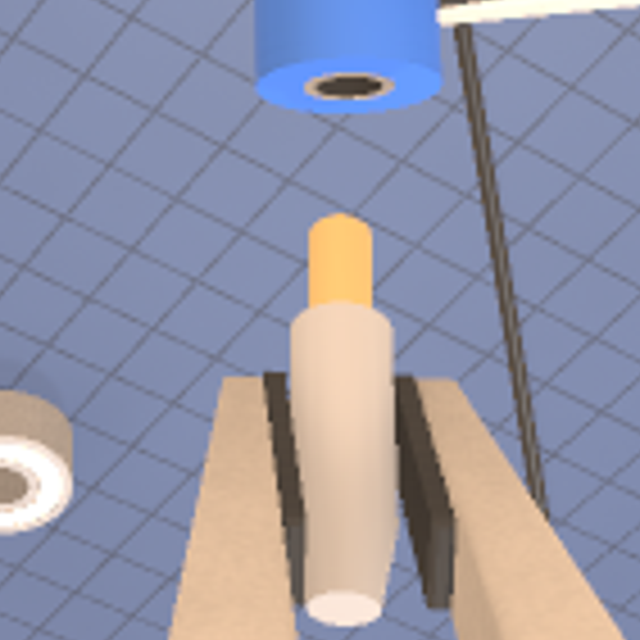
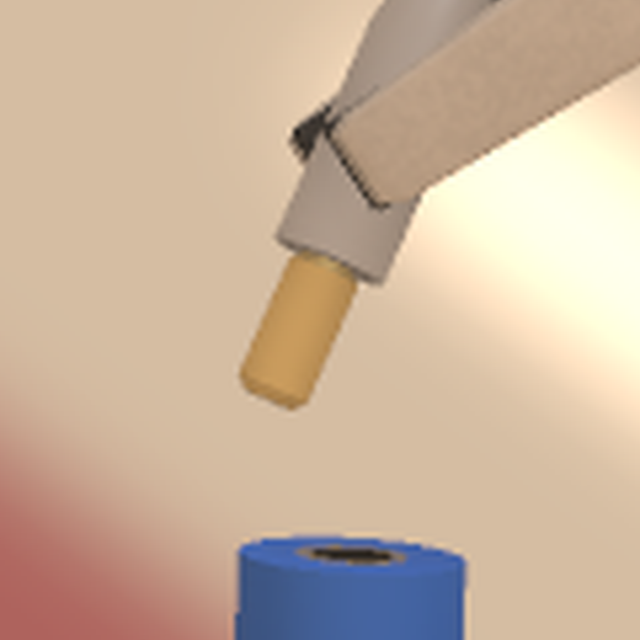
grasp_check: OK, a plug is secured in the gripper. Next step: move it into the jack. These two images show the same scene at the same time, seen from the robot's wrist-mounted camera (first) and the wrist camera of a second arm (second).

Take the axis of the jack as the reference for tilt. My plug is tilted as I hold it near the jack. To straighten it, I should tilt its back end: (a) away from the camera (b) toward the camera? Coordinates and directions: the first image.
a

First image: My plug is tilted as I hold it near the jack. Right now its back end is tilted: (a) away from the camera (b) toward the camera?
b

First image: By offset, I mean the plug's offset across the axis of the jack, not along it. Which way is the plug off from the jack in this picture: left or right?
left

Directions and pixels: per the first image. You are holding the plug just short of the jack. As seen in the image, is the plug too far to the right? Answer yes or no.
No

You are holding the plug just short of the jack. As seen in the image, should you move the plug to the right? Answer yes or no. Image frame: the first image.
Yes

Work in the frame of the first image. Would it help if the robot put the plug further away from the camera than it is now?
No

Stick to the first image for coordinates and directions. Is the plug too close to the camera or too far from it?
Too far
